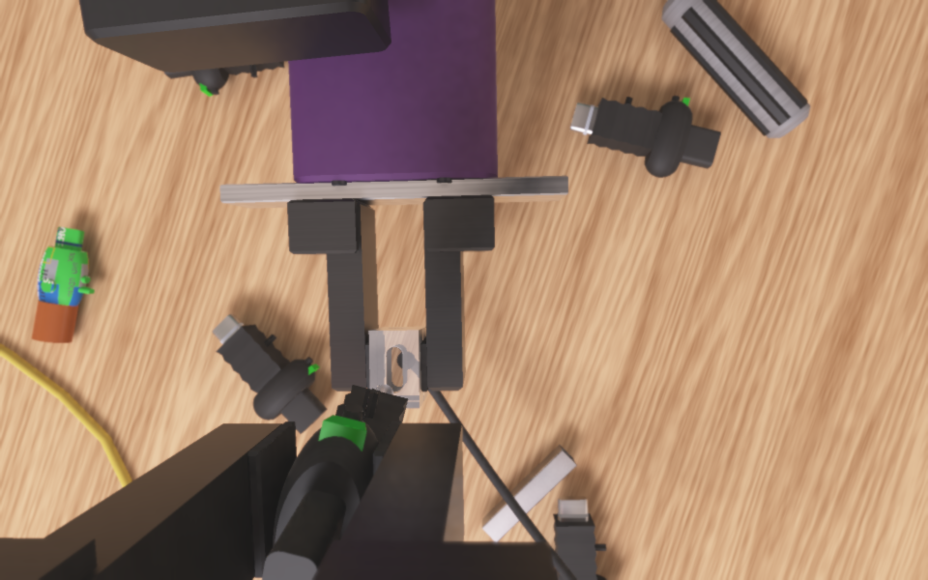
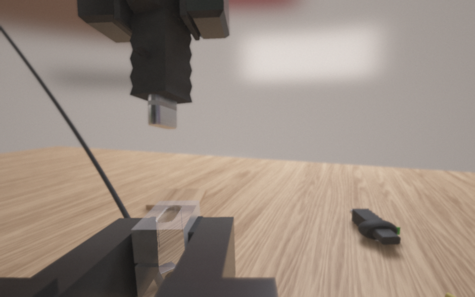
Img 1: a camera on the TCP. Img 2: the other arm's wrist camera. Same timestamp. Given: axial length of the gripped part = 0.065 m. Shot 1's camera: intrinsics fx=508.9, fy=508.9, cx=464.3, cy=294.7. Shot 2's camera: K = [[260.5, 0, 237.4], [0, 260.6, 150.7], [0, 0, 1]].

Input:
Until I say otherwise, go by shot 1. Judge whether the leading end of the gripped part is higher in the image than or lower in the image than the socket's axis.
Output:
lower

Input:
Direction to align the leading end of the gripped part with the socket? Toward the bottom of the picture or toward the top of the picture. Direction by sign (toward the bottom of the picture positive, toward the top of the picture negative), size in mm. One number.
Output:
-6

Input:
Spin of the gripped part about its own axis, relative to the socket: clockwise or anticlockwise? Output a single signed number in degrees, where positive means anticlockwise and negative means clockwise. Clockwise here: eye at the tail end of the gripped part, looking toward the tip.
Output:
-16

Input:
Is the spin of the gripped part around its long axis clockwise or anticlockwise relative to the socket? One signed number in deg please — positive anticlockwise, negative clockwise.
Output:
-16

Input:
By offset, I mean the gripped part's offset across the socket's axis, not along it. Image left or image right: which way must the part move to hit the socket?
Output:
Image left

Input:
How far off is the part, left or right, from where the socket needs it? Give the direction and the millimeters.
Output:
2 mm right

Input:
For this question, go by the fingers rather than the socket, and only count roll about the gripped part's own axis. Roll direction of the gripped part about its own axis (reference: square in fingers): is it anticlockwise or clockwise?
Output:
clockwise

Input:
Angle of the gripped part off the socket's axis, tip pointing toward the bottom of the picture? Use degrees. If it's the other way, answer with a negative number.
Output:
-12

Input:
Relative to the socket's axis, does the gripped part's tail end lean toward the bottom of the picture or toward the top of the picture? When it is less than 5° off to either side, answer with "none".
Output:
down

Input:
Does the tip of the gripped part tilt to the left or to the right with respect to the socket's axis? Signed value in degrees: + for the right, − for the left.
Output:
0

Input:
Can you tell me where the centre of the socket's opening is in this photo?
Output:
(394, 369)

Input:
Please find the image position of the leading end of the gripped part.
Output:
(381, 407)

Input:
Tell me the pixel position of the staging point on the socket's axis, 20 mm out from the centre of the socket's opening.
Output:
(381, 379)

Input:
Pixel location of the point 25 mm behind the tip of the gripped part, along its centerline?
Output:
(357, 456)

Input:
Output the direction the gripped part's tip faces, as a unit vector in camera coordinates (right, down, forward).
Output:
[0.04, -0.20, 0.98]

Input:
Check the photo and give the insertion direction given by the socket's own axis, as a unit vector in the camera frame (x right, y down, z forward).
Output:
[0.04, 0.01, 1.00]

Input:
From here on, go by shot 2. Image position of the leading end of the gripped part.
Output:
(163, 126)

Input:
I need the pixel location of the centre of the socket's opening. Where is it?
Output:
(169, 213)

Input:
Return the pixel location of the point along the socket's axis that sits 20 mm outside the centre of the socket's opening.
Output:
(165, 156)

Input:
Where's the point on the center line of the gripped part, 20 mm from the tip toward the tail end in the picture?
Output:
(162, 70)

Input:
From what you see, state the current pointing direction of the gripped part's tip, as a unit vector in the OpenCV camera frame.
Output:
[0.02, 1.00, -0.05]

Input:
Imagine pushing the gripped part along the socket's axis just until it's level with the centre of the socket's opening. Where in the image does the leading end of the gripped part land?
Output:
(169, 207)

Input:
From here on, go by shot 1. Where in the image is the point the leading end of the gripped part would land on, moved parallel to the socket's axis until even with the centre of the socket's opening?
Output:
(400, 387)

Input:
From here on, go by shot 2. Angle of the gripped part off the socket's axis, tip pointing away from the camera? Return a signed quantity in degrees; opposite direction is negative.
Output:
-11

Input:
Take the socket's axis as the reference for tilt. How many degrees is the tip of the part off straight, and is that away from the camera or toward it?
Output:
11°, toward the camera

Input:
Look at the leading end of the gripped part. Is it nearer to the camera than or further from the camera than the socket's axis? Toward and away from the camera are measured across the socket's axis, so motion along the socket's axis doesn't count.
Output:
further

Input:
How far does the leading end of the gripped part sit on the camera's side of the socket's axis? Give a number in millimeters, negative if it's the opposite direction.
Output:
-6
